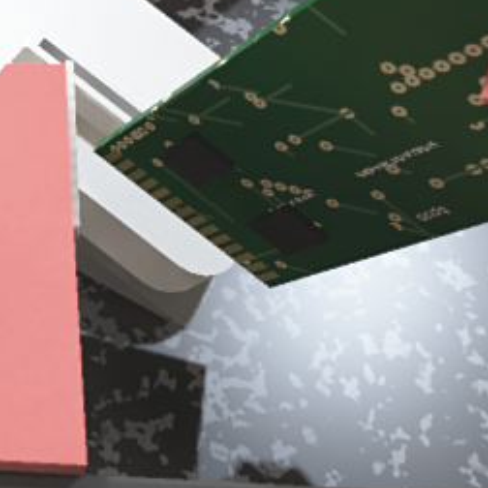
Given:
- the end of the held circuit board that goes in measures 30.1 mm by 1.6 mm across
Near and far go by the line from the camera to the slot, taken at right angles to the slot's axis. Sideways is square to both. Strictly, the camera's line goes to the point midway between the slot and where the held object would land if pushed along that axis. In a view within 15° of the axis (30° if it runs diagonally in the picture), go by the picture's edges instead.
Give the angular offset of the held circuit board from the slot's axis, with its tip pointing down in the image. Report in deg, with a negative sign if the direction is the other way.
-3
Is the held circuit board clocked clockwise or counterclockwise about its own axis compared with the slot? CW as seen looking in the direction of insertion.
counterclockwise
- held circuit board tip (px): (183,215)
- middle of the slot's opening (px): (126,107)
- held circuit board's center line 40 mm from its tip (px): (408,110)
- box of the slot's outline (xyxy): [37, 36, 215, 179]
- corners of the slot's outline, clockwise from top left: (44,36), (215,169), (210,179), (37,45)
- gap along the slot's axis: 0.8 mm
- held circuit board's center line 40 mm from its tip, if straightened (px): (398,86)
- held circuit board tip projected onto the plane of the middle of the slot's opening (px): (179,217)
